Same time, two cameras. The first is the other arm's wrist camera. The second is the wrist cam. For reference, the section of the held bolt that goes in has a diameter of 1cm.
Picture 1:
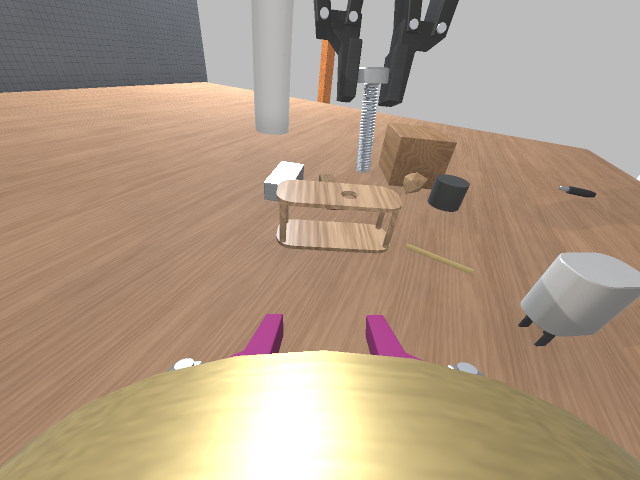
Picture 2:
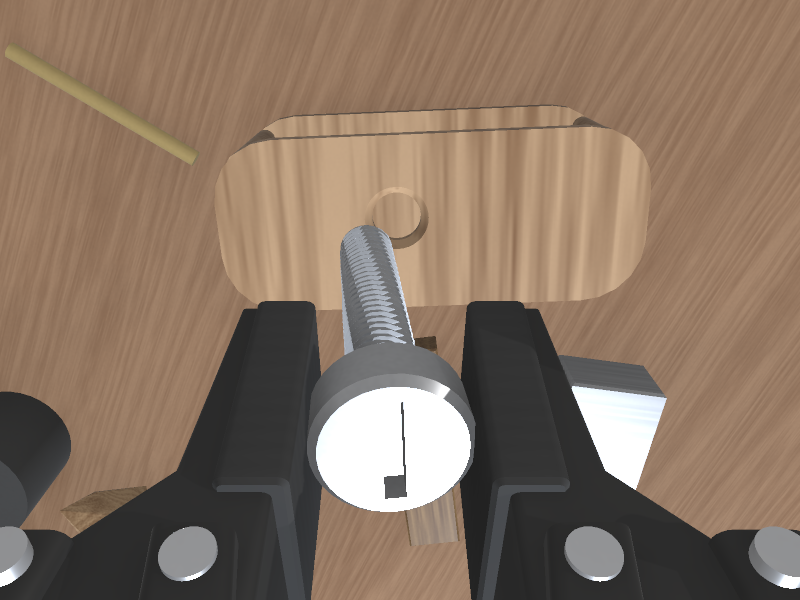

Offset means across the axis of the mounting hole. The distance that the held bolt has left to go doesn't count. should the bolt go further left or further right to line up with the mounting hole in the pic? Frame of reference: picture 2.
further right

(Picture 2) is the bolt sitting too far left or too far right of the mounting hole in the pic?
too far left

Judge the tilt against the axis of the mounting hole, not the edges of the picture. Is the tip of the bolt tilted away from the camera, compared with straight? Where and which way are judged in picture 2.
No

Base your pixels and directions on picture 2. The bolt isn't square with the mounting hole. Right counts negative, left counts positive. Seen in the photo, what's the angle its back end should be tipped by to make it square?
5°

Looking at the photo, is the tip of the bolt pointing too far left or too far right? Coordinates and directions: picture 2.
It's pointing too far left.

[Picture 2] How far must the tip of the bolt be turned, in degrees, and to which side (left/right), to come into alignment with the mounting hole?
5 degrees, right

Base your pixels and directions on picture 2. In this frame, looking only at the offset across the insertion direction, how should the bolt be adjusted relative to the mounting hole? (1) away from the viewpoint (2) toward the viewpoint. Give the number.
2

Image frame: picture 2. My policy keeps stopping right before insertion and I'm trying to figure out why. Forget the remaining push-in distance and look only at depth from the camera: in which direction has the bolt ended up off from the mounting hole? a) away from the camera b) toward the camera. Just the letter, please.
a
